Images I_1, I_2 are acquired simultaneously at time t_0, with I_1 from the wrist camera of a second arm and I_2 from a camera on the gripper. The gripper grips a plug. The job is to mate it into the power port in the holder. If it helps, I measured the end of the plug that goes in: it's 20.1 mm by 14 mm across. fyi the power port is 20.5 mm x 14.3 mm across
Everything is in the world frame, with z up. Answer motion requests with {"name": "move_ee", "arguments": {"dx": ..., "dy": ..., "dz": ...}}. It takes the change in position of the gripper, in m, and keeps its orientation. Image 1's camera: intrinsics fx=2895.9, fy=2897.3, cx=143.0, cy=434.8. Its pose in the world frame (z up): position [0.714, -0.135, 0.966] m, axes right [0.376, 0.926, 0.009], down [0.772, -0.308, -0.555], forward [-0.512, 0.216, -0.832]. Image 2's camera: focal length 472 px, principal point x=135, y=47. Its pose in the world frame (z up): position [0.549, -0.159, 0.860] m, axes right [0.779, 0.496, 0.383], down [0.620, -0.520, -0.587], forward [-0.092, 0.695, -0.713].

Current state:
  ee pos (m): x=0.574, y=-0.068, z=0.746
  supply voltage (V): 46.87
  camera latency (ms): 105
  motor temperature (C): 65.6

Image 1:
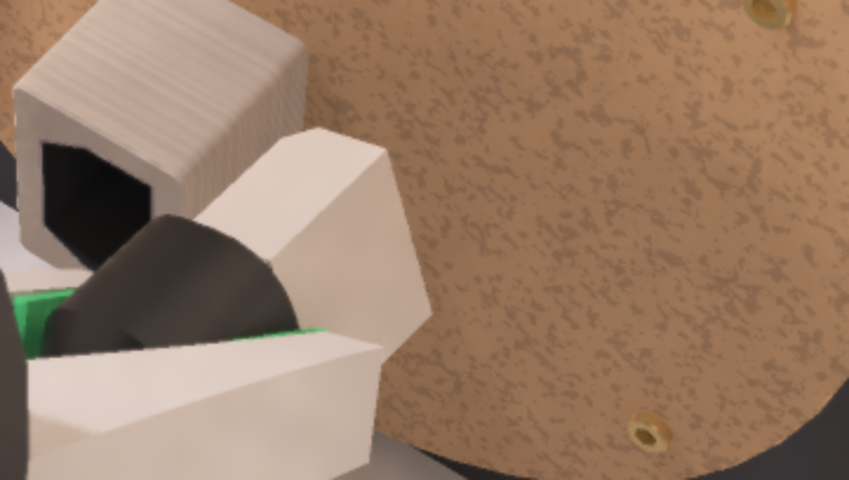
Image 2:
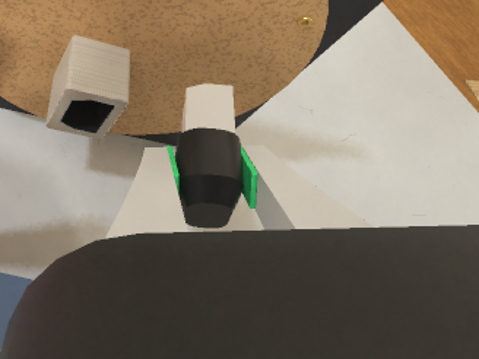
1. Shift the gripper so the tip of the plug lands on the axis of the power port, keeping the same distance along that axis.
{"name": "move_ee", "arguments": {"dx": -0.028, "dy": -0.017, "dz": -0.027}}

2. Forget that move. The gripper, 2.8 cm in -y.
{"name": "move_ee", "arguments": {"dx": 0.000, "dy": -0.028, "dz": 0.000}}
